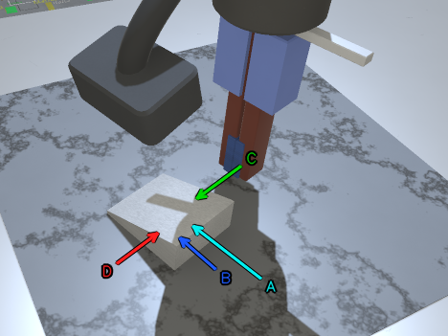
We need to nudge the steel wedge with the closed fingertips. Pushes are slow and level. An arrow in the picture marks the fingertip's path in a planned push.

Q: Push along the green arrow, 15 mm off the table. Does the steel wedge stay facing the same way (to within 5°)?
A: Yes.
